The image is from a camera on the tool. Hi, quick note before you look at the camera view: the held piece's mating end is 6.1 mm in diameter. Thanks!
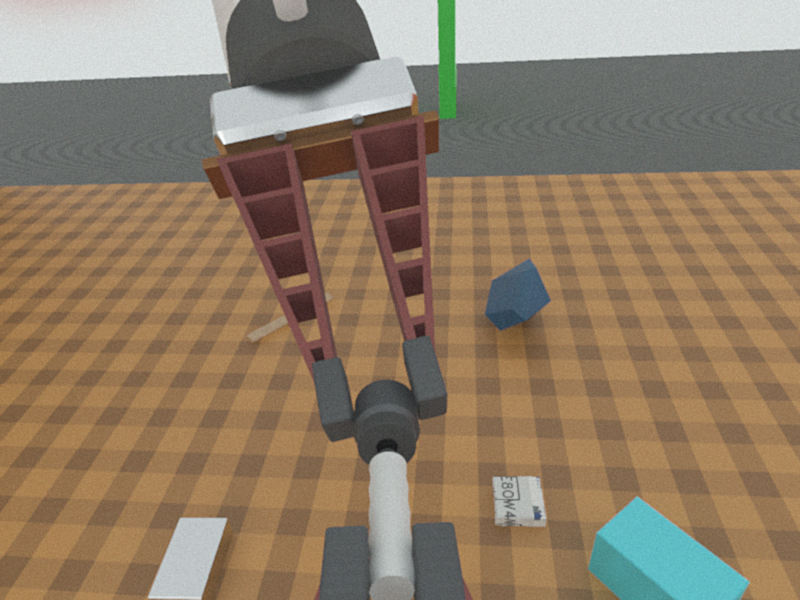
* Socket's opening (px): (387,447)
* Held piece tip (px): (387,456)
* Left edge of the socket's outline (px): (376,447)
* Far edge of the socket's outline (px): (387,456)
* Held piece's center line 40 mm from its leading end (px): (391,565)
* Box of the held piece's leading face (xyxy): [377, 448, 397, 464]
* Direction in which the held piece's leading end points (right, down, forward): [-0.04, -0.40, 0.92]
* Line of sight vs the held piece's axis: 39°
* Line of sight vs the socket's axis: 38°
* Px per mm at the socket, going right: 3.2
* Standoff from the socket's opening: 4.2 mm
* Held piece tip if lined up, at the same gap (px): (387,456)
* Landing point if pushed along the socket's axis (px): (387,447)
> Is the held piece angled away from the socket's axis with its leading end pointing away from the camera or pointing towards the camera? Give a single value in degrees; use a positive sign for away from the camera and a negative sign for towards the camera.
0
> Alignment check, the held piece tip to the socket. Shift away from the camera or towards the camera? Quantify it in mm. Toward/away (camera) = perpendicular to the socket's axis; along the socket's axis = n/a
0.0 mm
